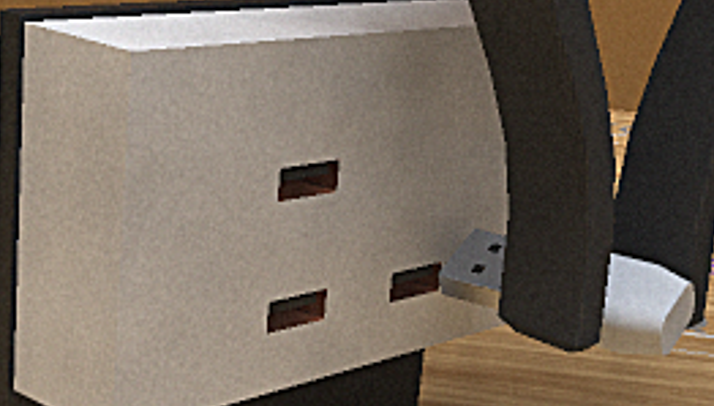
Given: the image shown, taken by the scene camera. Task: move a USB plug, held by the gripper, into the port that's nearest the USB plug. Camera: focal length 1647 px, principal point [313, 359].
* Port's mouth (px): [415, 282]
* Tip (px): [457, 260]
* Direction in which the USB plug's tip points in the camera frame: [-0.82, -0.26, 0.52]
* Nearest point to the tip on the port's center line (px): [424, 285]
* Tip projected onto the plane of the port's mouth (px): [448, 258]
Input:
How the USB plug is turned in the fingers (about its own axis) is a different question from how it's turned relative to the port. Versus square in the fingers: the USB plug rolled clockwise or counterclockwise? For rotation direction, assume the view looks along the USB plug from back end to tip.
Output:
Counterclockwise
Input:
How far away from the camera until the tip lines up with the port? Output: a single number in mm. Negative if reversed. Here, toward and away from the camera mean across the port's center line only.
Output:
-6.3
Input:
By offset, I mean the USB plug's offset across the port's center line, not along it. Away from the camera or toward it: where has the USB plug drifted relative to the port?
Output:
Away from it
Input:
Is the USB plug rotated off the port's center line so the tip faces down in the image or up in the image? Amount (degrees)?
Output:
Down, 3°
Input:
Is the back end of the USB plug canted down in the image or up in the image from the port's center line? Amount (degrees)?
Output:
Up, 3°
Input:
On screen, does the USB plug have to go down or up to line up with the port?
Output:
Down
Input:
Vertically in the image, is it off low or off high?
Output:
High
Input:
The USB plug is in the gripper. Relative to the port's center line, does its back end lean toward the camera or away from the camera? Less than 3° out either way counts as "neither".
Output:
Away
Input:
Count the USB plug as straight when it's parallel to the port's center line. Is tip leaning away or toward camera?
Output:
toward
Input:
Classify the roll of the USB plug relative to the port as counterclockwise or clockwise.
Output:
Counterclockwise
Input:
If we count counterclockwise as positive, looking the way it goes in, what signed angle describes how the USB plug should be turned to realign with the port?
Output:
-29°
